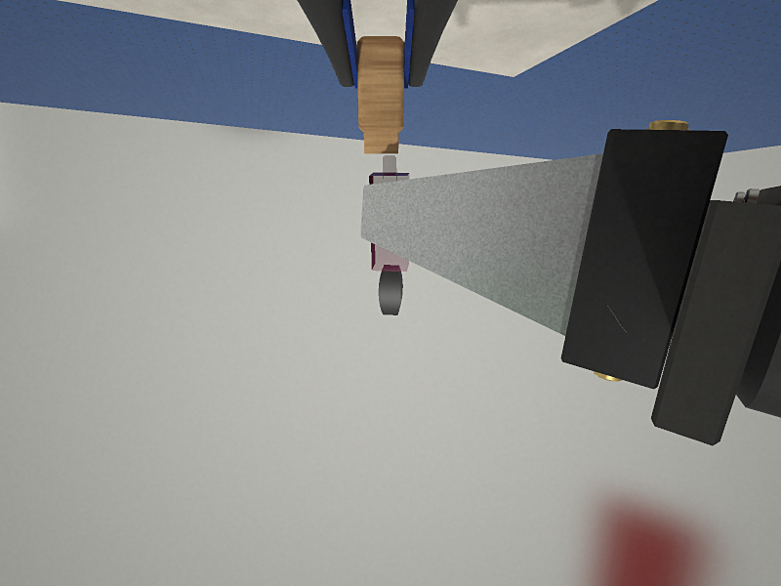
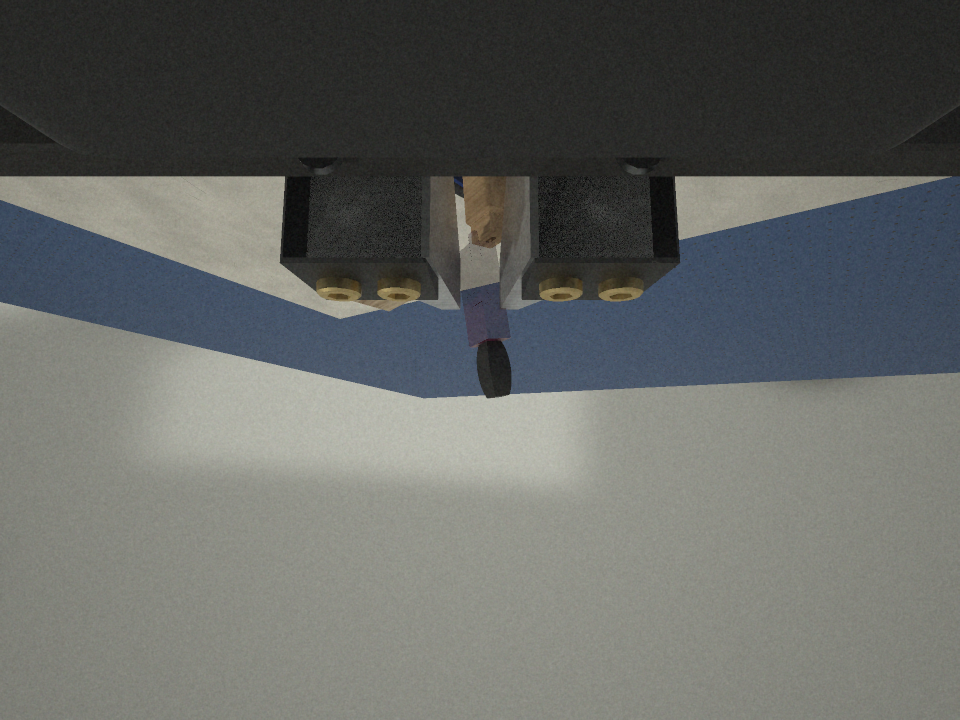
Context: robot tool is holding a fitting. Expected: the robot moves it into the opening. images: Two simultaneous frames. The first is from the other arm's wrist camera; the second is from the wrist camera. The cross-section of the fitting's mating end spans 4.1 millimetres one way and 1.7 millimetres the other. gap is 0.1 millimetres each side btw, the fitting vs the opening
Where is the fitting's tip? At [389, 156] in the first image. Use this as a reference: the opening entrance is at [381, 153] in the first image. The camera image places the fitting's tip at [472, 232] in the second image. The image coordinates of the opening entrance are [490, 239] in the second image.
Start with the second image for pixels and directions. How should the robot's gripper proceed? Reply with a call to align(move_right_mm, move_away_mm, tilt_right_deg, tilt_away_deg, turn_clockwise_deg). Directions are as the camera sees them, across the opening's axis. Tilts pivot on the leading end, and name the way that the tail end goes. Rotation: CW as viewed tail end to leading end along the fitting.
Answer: align(5.5, 7.4, -4, -3, 7)
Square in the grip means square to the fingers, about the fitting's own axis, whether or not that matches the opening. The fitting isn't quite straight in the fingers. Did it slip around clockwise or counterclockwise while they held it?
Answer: It slipped around clockwise, 29 degrees.
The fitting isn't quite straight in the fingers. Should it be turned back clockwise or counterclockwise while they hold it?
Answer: It should be turned back counterclockwise, 29 degrees.
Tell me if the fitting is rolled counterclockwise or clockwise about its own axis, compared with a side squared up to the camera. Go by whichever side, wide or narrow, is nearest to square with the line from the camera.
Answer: Clockwise
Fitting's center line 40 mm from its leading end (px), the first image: [390, 285]
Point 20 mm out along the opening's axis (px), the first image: [381, 218]
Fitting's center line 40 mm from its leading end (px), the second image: [492, 363]
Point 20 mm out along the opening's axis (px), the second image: [495, 300]
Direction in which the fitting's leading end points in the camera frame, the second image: [-0.15, -0.98, 0.14]
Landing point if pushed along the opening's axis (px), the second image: [472, 230]
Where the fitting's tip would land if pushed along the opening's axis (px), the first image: [389, 153]
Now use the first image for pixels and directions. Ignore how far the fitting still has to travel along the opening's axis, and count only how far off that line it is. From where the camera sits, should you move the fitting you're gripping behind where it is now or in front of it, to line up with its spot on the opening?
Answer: Behind
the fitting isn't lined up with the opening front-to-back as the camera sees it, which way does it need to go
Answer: back, away from the camera
